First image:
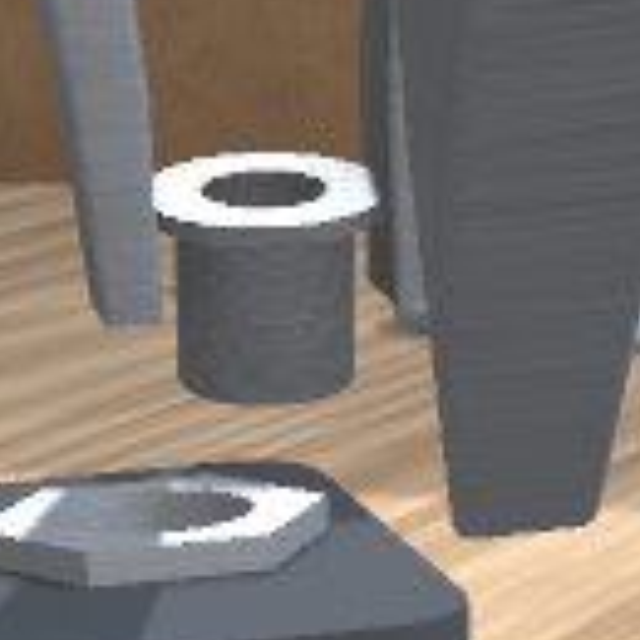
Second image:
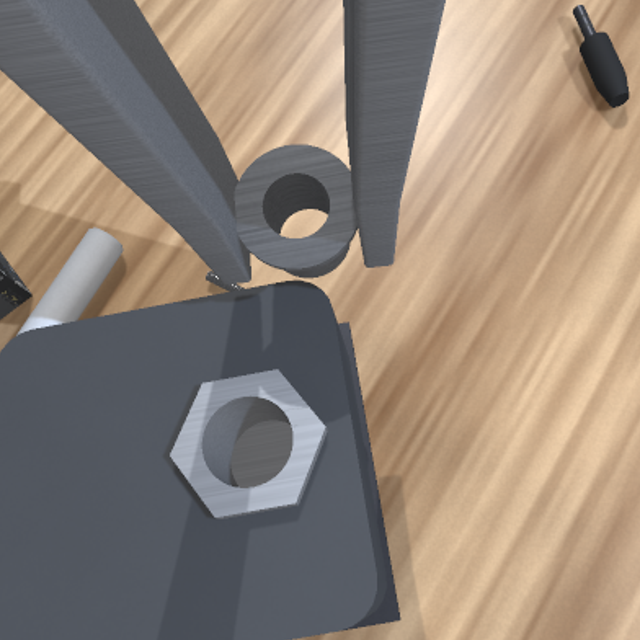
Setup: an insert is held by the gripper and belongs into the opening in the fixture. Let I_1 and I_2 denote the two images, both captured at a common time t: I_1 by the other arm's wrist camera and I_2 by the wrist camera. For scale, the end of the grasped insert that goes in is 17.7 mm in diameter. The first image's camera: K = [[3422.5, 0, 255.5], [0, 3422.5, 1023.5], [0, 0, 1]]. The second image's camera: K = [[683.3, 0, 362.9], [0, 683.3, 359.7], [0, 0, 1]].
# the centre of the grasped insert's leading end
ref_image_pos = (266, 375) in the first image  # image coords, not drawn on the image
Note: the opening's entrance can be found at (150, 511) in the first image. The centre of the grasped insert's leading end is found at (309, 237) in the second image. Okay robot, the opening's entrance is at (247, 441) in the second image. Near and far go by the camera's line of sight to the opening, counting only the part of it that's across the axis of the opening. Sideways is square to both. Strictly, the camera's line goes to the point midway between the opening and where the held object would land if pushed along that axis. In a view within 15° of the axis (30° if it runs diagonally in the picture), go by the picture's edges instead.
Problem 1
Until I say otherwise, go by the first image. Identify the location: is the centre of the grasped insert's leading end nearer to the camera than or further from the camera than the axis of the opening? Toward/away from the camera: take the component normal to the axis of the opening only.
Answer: Further
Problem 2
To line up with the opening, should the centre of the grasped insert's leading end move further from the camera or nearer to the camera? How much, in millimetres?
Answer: Nearer, 42.7 mm
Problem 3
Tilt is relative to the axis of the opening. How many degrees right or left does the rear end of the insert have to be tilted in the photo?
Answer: 2° left.
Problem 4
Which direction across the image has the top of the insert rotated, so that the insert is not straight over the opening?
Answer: Right
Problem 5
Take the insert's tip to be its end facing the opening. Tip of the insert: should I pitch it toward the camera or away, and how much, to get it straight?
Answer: Toward, 10°
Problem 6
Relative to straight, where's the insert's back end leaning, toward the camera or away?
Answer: It's leaning toward the camera.
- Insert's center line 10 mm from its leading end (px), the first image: (265, 277)
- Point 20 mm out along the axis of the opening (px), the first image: (135, 282)
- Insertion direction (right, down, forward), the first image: [0.06, 0.94, 0.35]
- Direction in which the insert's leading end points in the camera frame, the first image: [0.02, 0.86, 0.51]
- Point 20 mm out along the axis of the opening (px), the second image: (218, 418)
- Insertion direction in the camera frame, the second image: [0.08, 0.31, 0.95]
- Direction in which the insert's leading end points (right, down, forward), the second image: [0.05, 0.13, 0.99]
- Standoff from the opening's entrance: 4.1 mm
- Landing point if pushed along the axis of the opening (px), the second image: (312, 246)
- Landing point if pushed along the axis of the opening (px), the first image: (269, 416)
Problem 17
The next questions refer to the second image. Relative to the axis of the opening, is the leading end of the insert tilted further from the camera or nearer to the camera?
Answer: Further
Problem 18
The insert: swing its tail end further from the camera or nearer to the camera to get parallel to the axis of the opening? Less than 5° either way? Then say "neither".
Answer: Further
